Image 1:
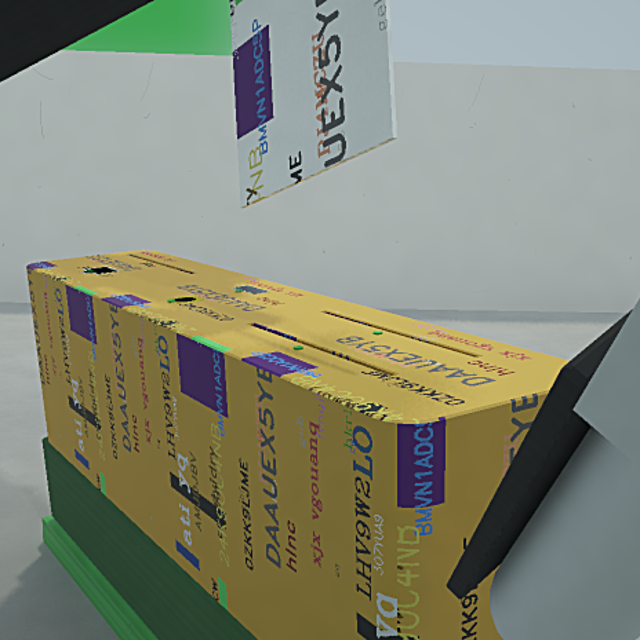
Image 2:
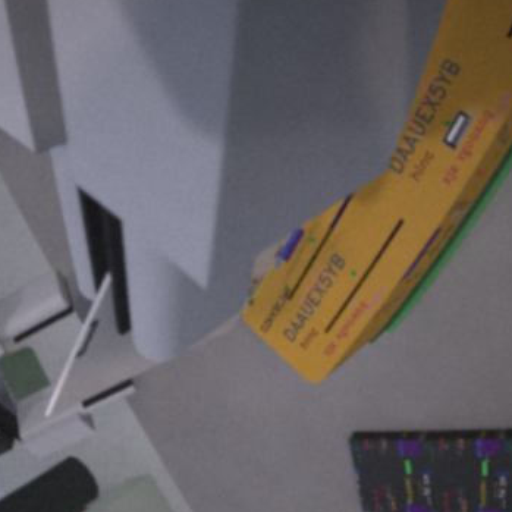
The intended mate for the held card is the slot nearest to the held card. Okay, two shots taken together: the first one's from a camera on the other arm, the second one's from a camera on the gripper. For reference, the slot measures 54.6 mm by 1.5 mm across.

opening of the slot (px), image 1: (314, 345)
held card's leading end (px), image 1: (308, 178)
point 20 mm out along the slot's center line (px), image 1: (311, 248)
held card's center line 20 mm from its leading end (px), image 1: (303, 76)
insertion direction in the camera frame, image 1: [0.05, 0.95, 0.31]
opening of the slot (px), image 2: (320, 246)
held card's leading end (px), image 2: (273, 260)
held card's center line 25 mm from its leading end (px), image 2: (247, 264)
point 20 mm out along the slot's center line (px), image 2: (294, 254)
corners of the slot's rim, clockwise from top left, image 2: (353, 186), (356, 188), (290, 299), (288, 297)
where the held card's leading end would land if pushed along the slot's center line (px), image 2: (321, 246)
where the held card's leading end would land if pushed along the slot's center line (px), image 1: (314, 345)
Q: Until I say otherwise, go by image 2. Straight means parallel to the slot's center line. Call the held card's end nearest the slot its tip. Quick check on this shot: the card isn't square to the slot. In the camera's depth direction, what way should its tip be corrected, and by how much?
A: Toward the camera, 18°
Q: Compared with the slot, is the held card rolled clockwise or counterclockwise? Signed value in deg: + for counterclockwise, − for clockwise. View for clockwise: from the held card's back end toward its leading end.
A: 1
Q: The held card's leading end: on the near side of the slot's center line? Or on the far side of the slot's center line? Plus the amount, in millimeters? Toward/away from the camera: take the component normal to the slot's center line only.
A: 0 mm
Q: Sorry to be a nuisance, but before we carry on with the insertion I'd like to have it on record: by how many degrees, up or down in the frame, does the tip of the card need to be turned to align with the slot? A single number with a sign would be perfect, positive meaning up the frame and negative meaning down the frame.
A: +3°
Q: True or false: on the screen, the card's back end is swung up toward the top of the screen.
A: True
